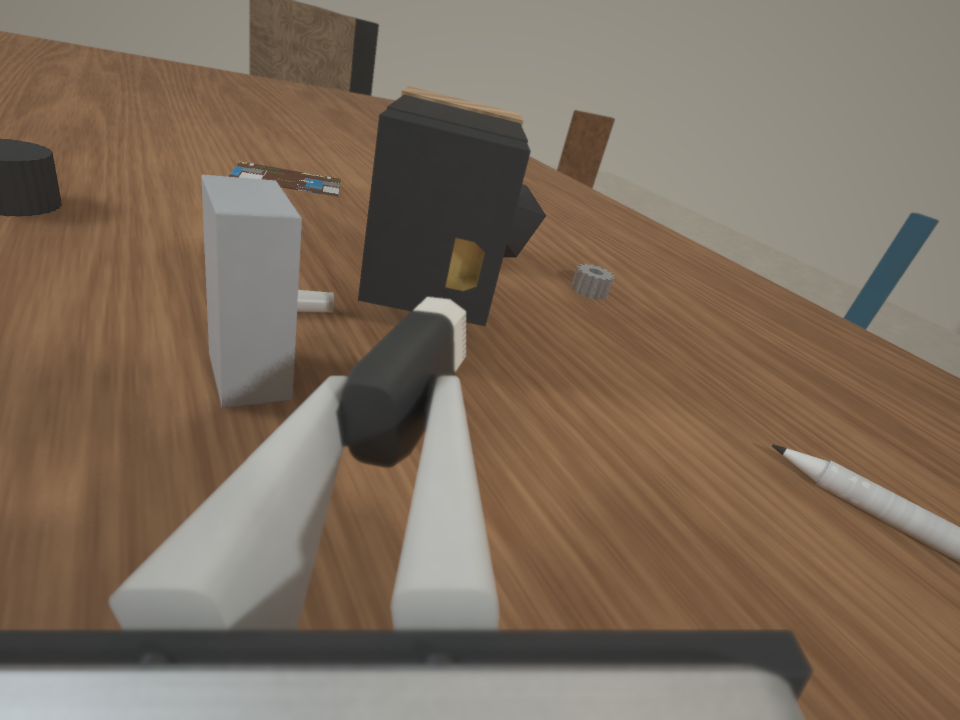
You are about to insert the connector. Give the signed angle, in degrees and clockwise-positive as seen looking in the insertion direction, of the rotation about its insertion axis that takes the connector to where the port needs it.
+13°
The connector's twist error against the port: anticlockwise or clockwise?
The twist error is anticlockwise.
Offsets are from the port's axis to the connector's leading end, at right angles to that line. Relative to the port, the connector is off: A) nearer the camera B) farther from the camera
A
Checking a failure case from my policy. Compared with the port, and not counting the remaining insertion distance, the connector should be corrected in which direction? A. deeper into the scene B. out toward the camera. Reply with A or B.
A
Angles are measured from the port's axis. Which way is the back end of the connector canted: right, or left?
It's canted left.
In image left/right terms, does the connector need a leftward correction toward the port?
No
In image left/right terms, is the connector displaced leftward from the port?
Yes
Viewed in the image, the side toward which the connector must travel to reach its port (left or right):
Right
